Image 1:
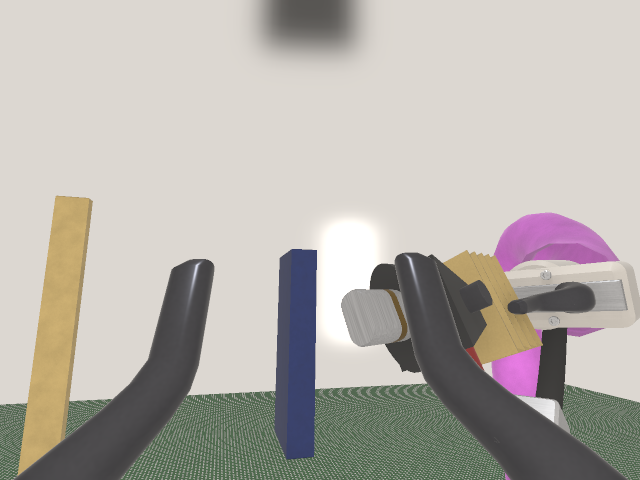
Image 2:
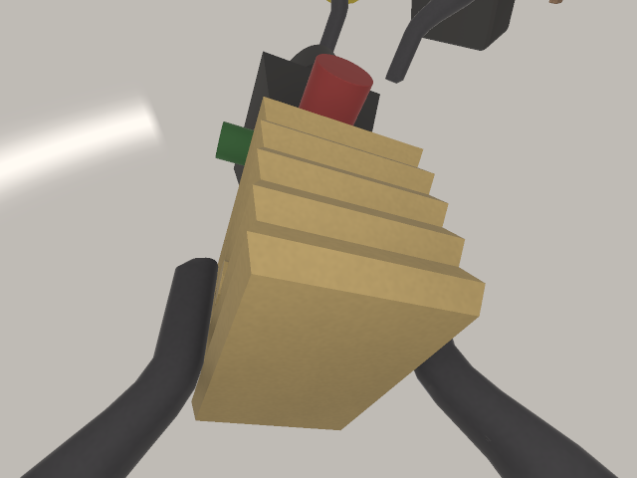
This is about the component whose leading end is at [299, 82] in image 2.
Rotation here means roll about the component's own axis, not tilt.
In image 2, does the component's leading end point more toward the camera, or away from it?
away

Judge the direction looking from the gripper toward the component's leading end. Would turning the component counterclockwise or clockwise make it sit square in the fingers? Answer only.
counterclockwise

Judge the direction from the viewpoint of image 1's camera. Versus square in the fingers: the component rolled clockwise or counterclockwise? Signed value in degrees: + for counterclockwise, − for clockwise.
20

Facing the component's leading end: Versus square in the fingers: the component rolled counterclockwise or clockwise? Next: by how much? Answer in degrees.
20° counterclockwise
